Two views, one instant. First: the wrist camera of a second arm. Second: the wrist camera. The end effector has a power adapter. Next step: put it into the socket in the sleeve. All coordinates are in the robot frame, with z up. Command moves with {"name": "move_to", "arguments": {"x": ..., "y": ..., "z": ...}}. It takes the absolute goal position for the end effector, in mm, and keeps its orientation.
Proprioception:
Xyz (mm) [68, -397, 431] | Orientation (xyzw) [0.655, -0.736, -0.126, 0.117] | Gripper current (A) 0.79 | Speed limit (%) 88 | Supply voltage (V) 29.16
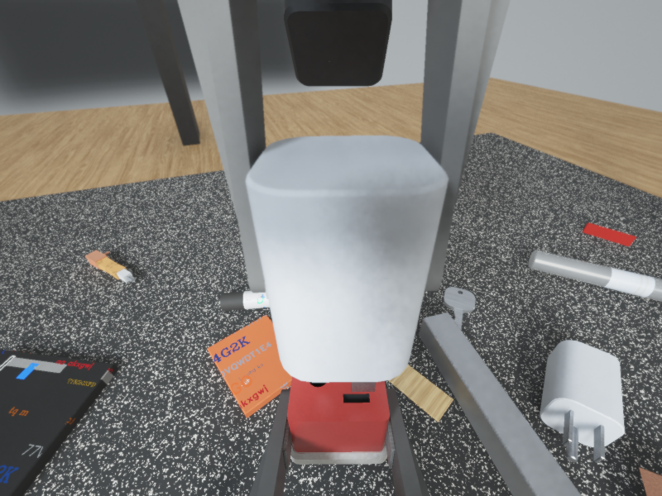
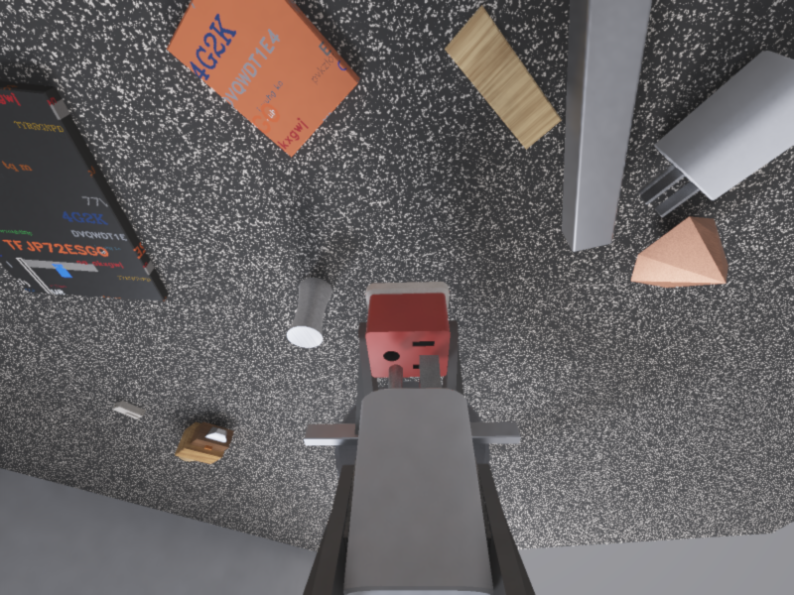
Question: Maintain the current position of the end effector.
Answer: {"name": "move_to", "arguments": {"x": 68, "y": -397, "z": 431}}
